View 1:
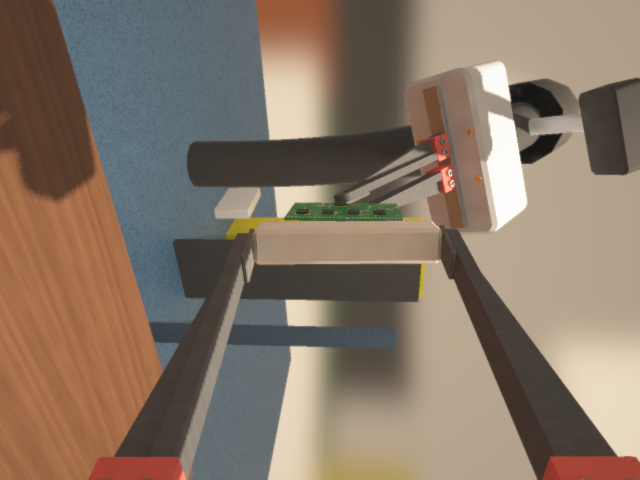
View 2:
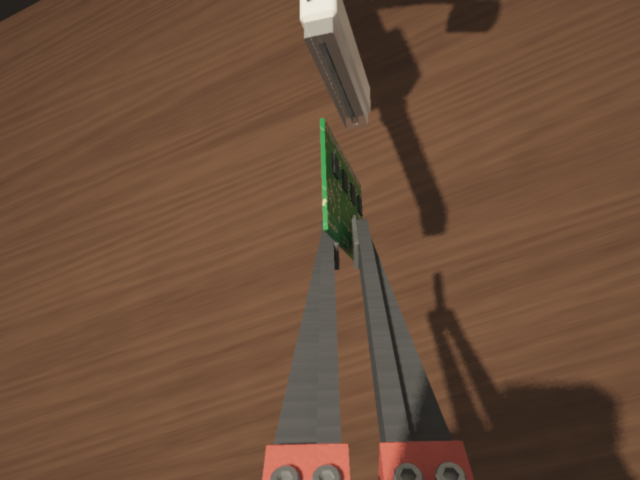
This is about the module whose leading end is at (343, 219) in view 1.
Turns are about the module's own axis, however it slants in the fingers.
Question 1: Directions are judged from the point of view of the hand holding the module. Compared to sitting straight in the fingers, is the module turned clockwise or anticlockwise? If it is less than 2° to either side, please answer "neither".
Anticlockwise

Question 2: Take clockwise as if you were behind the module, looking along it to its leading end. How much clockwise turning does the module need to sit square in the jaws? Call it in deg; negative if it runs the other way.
15
